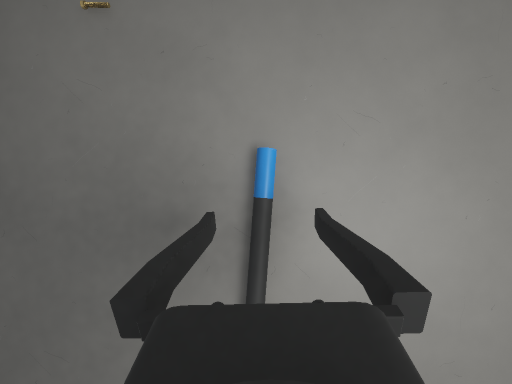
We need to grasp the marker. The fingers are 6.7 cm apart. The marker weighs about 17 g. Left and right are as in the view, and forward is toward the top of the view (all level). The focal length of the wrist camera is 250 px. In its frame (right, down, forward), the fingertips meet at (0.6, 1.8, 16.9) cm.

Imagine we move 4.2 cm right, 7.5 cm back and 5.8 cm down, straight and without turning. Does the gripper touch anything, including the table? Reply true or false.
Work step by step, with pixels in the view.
Path of the gripper's tip: (264, 219) to (310, 294)
Height above the table: 4.6 cm to -1.2 cm
After 5.4 cm, a finger hits the marker at (250, 272).
Answer: true
